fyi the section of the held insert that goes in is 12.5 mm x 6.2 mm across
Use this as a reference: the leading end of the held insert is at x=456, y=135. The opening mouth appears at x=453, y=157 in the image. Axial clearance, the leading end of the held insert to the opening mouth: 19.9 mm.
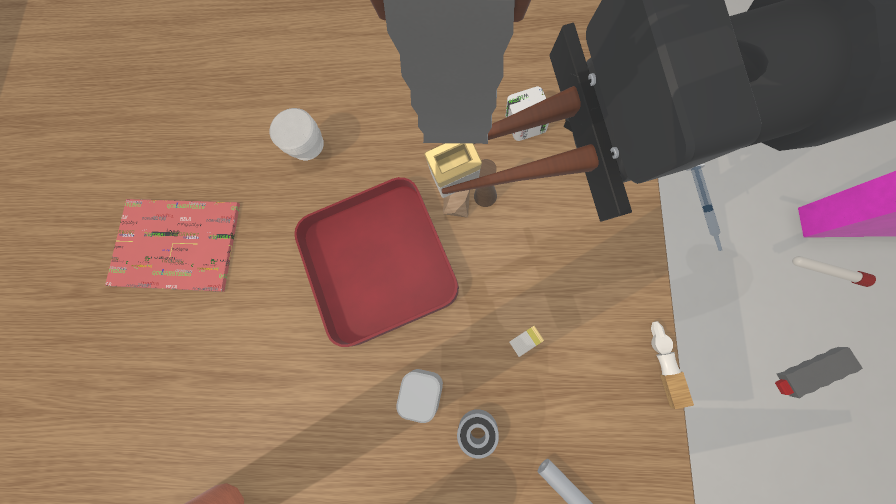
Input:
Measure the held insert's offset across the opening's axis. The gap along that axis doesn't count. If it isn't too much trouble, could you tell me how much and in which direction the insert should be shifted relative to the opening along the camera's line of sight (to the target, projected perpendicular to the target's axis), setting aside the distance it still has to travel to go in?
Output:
2.4 mm toward the camera
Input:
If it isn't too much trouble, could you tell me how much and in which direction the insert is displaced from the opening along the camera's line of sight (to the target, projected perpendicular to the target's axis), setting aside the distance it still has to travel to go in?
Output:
2.4 mm away from the camera
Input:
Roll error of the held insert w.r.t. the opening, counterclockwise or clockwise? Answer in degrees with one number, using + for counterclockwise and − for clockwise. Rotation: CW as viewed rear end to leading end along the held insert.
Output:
-25
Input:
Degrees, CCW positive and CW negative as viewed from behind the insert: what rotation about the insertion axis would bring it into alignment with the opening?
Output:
25°
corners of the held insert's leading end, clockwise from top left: x=441, y=128, x=470, y=128, x=470, y=142, x=441, y=142
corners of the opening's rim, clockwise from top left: x=434, y=156, x=464, y=143, x=471, y=159, x=442, y=172
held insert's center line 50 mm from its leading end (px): x=453, y=59
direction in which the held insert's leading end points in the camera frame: [0.00, 0.01, 1.00]
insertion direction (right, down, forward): [0.01, 0.01, 1.00]
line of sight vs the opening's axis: 17°
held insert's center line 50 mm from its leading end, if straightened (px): x=452, y=58
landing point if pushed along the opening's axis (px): x=456, y=152
